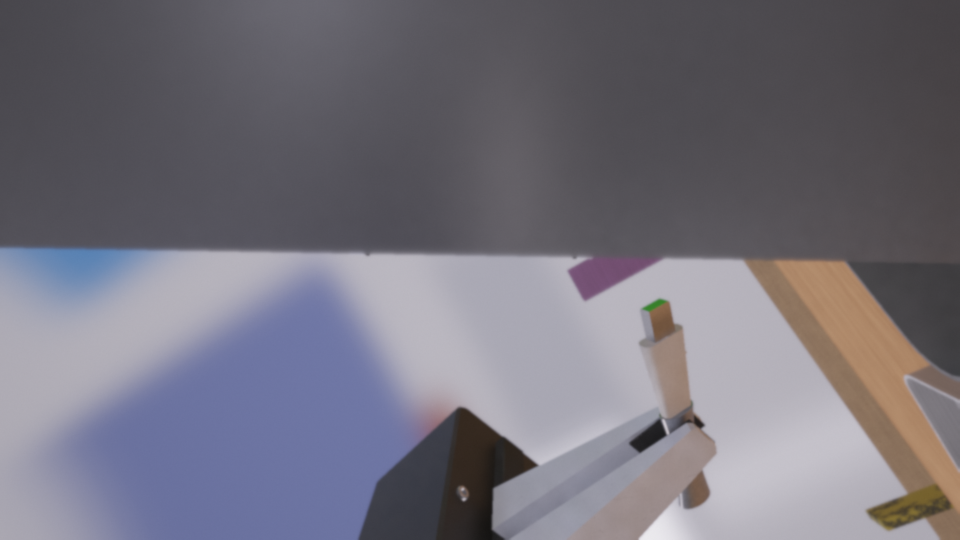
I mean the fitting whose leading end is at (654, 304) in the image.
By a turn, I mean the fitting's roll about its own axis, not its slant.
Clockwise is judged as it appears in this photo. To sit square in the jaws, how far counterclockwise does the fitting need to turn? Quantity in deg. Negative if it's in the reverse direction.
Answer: -30
